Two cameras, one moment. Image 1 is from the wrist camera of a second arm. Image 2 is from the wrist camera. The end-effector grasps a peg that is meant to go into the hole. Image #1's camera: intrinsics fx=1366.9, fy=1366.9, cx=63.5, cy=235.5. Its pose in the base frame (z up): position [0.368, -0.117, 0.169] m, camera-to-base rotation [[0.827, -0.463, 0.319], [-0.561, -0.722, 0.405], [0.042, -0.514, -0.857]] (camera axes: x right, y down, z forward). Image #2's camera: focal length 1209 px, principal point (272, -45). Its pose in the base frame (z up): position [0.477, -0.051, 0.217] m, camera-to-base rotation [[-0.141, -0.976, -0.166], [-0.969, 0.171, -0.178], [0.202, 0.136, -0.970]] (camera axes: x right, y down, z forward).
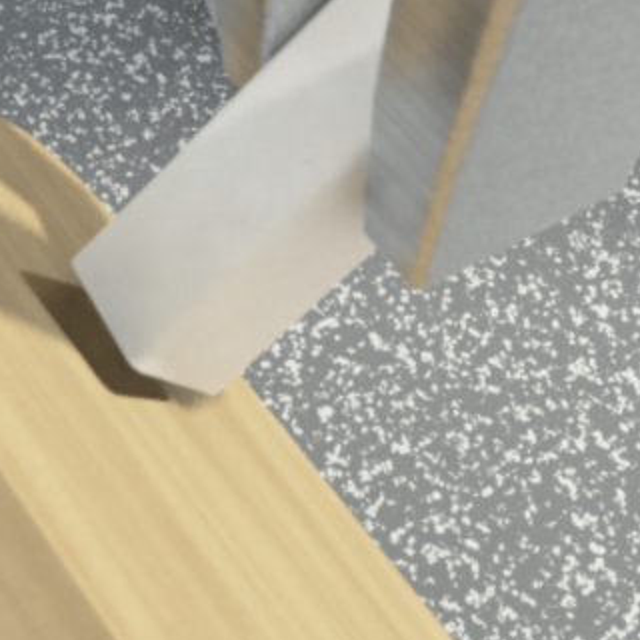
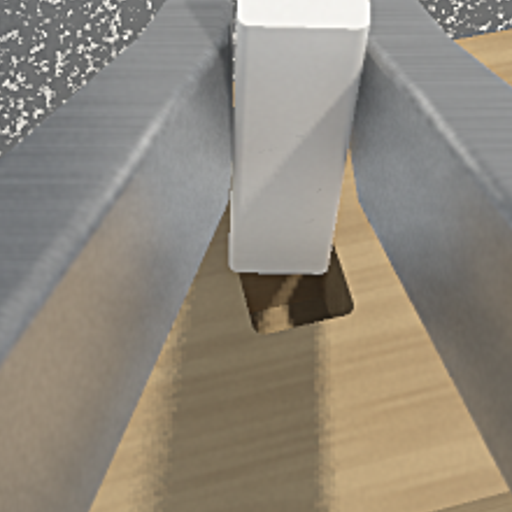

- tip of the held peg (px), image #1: (144, 327)
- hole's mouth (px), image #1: (96, 337)
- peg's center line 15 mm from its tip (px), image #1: (258, 218)
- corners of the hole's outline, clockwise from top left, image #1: (14, 267), (85, 287), (174, 403), (109, 395)
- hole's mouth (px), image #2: (292, 279)
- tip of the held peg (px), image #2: (278, 227)
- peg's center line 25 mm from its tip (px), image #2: (287, 133)
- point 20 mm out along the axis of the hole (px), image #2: (294, 195)
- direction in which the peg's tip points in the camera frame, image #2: [-0.04, 0.65, 0.76]
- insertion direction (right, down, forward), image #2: [0.00, 0.72, 0.69]
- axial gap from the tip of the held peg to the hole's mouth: 2 mm
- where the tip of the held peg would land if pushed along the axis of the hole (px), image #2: (278, 236)
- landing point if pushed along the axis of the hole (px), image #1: (127, 343)
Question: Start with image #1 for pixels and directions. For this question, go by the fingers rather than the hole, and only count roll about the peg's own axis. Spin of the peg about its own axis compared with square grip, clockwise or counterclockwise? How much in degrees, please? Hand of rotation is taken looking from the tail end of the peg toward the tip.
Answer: 0°
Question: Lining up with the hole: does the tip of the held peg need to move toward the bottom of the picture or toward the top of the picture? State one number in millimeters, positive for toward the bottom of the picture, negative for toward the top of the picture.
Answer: -2
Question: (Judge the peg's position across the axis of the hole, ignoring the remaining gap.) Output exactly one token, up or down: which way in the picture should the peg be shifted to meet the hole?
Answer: up
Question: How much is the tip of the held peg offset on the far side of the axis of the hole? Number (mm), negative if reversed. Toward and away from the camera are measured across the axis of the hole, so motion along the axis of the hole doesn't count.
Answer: 7
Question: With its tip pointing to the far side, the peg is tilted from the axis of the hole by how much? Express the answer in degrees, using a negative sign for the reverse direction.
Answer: 6
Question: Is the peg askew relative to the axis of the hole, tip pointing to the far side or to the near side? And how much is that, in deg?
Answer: far side, 6°
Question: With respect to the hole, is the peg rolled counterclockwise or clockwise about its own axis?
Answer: clockwise
